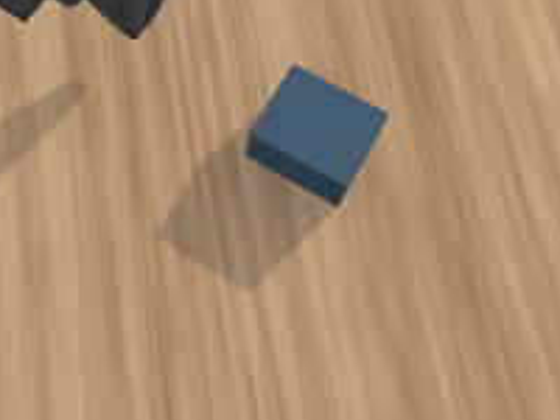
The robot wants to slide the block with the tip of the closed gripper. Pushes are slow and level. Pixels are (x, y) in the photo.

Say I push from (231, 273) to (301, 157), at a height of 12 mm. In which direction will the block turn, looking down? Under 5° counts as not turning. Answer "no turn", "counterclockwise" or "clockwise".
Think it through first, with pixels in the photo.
In the photo, it goes mostly up.
The center of mass is at (315, 135).
The push's line passes through the center of mass.
Pushing up, through the center of mass, slides it with almost no turn.
Answer: no turn
